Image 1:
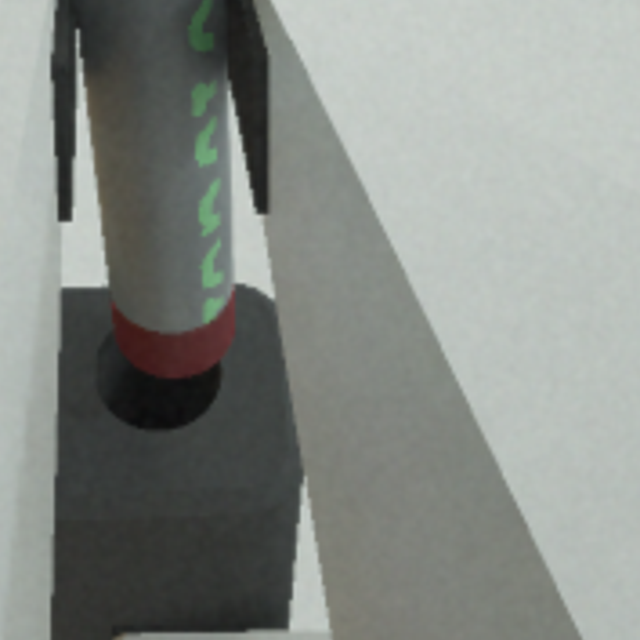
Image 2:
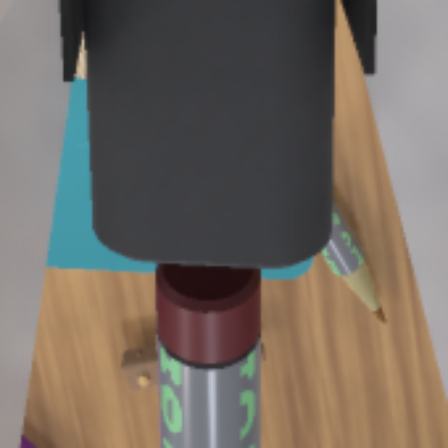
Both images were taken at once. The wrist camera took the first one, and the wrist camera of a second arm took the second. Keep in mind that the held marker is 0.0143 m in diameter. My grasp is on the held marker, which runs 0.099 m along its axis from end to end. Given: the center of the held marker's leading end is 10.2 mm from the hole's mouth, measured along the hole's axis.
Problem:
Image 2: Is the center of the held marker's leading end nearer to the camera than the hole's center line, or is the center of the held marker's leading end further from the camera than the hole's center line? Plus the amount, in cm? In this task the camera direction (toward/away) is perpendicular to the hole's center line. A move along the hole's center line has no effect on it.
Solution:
nearer, 0.22 cm
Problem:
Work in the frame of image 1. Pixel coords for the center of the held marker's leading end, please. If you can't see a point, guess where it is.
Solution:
[174, 325]
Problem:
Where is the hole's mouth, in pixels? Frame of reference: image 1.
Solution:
[157, 369]
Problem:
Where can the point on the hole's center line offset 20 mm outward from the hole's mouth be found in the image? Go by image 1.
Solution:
[154, 271]
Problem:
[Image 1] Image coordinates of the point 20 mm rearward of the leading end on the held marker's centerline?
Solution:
[166, 219]
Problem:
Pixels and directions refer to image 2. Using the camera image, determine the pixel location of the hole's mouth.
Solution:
[203, 189]
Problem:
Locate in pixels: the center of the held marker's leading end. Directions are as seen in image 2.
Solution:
[208, 266]
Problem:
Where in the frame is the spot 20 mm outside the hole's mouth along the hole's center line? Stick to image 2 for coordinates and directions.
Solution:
[205, 316]
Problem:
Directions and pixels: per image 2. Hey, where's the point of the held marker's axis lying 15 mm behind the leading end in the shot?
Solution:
[209, 357]
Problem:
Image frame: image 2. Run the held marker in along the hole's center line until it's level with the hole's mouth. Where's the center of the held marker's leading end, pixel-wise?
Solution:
[206, 199]
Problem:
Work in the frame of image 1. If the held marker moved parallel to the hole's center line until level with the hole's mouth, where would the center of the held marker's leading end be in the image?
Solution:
[175, 373]
